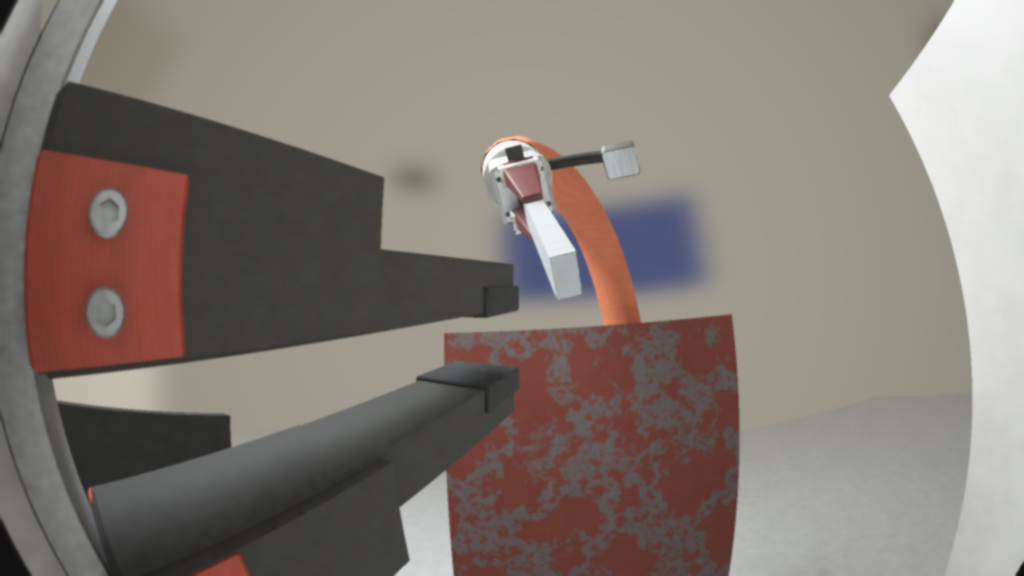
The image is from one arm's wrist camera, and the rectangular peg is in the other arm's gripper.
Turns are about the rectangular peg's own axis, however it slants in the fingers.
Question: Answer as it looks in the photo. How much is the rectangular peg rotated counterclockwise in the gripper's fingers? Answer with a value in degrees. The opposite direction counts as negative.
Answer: -2
